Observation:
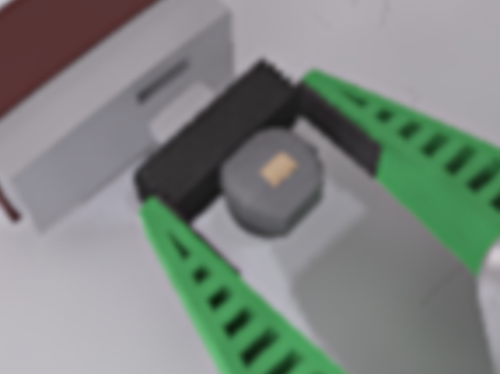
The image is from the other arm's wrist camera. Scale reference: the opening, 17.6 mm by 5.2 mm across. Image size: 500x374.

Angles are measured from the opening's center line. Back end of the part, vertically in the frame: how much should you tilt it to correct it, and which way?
3.2°, down
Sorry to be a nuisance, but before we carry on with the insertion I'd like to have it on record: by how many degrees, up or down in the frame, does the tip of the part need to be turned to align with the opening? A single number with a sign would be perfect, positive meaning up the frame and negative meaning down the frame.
+3.2°
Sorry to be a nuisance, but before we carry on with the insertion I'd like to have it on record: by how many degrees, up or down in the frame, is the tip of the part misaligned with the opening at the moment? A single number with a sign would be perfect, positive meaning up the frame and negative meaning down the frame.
-3.2°
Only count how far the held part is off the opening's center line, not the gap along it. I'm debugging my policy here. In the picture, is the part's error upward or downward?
Downward
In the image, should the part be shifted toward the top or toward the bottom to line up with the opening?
Toward the top
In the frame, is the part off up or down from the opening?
down
